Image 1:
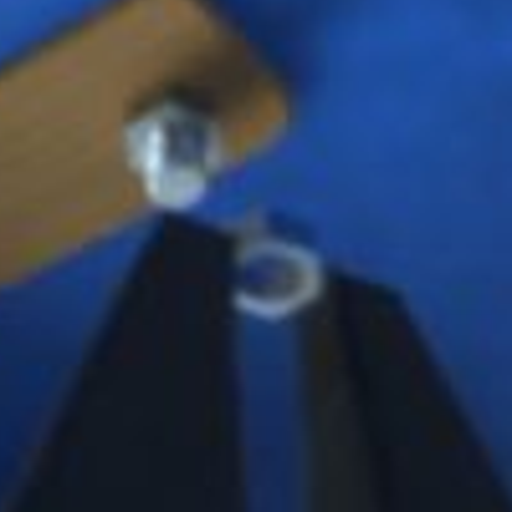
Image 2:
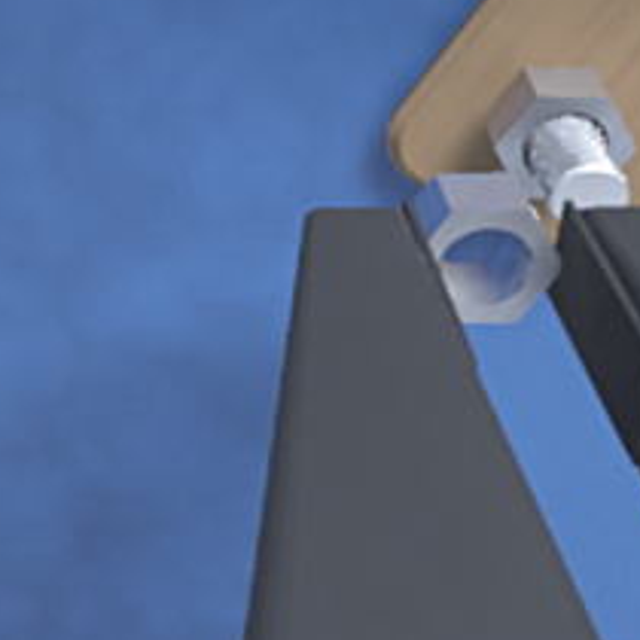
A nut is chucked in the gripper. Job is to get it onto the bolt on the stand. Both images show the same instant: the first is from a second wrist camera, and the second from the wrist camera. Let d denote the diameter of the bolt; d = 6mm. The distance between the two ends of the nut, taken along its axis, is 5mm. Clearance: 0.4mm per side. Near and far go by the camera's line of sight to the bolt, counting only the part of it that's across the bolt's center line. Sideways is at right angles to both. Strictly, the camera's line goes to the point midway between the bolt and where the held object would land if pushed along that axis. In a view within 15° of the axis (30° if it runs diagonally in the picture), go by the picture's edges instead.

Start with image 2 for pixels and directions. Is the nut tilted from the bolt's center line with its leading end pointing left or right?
left
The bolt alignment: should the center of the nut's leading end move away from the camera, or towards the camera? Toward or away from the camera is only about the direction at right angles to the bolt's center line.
away
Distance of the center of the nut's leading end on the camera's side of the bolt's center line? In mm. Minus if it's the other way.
4.6
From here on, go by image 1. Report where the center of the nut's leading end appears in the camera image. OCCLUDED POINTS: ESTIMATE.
(268, 245)
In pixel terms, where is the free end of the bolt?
(176, 187)
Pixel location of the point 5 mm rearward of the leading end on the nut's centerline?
(269, 278)
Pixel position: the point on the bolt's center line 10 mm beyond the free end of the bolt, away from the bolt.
(180, 251)
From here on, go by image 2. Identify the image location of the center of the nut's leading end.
(465, 226)
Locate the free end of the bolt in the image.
(589, 199)
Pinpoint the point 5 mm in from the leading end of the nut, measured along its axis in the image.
(484, 267)
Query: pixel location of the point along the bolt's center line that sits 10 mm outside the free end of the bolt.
(628, 281)
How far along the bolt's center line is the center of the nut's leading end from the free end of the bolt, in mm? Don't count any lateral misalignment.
4.5 mm
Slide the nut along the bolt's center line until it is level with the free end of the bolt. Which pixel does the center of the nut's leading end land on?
(454, 191)
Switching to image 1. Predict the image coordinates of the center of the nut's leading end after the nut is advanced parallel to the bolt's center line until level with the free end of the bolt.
(264, 217)
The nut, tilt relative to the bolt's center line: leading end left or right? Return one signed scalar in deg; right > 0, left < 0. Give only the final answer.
3
